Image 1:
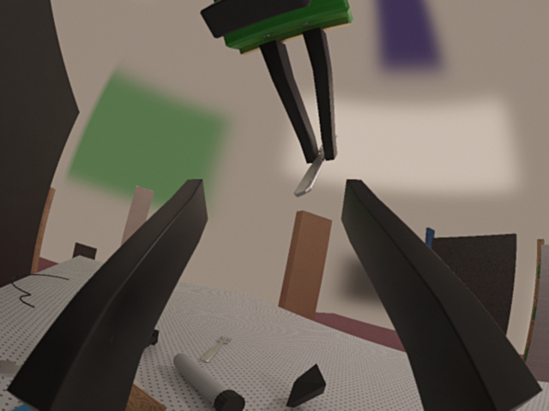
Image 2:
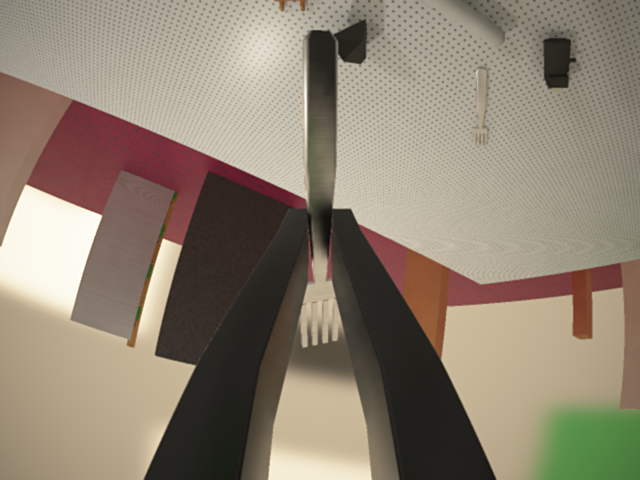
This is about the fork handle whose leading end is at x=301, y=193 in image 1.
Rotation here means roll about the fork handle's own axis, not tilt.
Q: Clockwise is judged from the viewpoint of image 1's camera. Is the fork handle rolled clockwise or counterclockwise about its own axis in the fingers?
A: Counterclockwise
